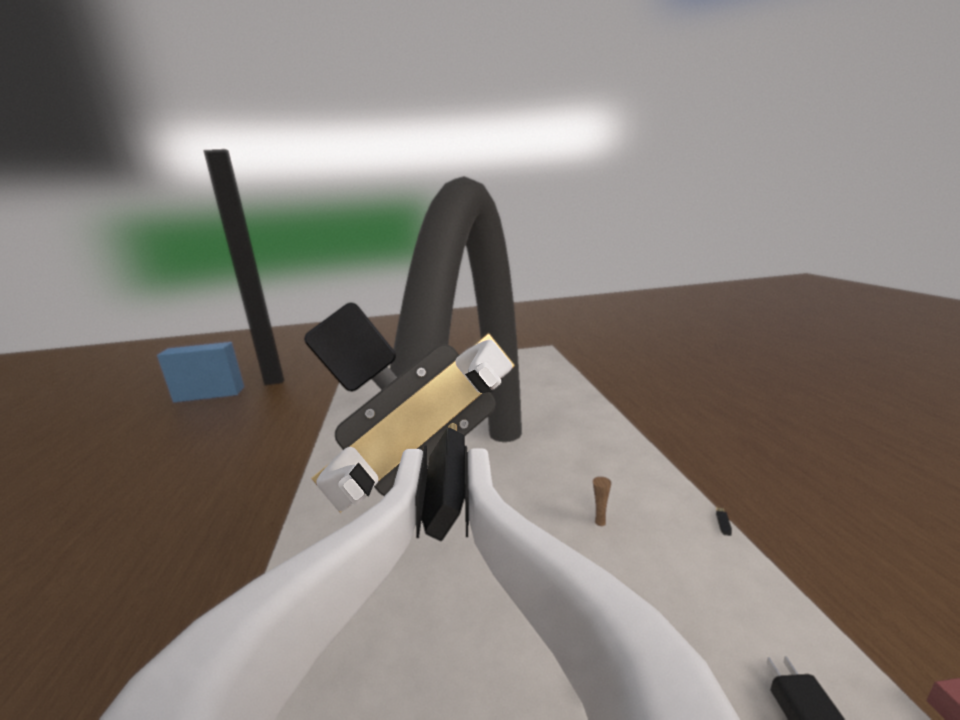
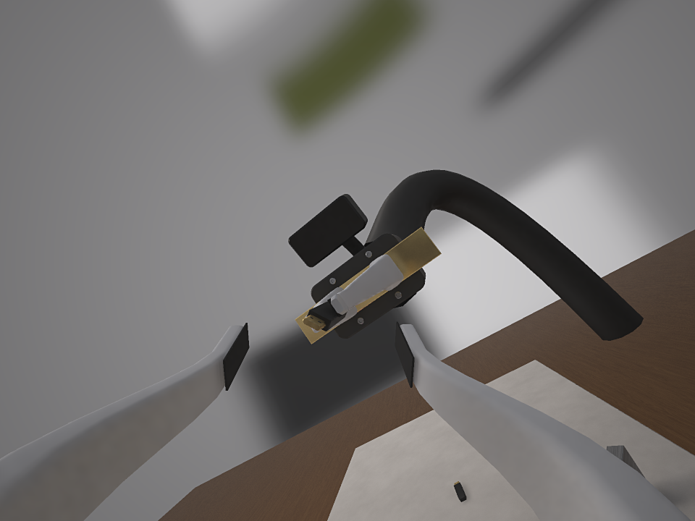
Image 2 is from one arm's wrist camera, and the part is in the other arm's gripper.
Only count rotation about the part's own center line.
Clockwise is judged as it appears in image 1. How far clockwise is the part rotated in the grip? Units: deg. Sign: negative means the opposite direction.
30.3
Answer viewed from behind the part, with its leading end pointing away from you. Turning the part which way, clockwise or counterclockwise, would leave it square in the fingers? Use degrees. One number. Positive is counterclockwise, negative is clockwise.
30.3
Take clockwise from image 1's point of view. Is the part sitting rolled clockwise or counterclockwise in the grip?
Clockwise
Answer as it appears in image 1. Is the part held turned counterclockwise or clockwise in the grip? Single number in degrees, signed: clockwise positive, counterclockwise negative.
30.3
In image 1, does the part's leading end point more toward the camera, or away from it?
Away
